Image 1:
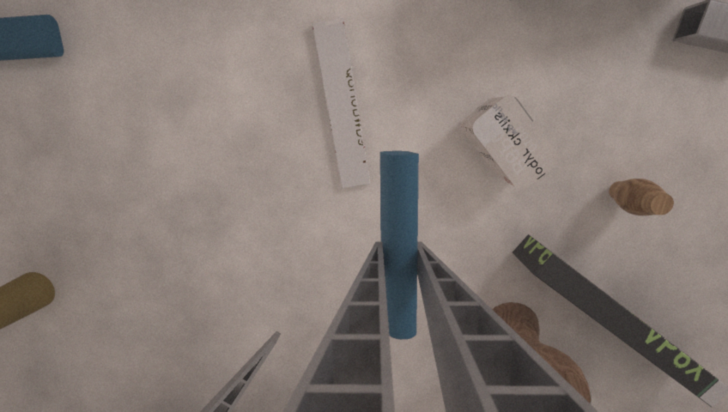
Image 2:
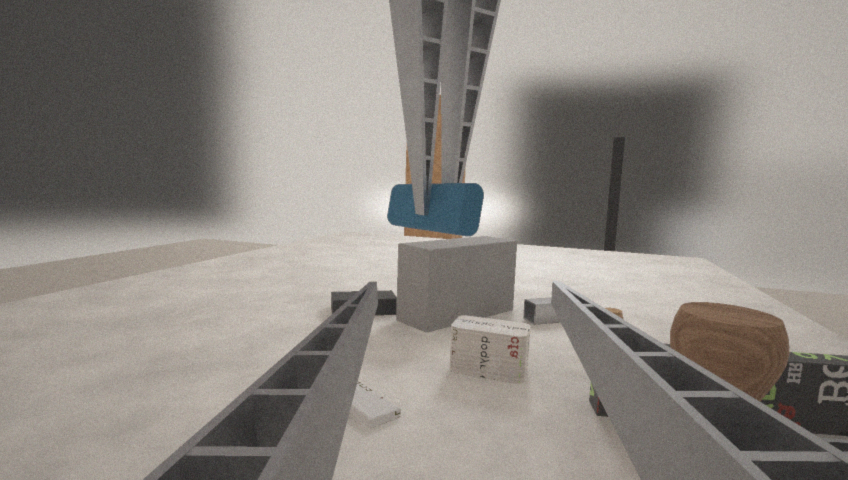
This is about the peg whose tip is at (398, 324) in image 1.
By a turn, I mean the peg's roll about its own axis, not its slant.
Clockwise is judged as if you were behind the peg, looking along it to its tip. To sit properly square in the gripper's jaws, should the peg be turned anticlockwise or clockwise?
clockwise
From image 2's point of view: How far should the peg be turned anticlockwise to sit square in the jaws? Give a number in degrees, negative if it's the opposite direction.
10
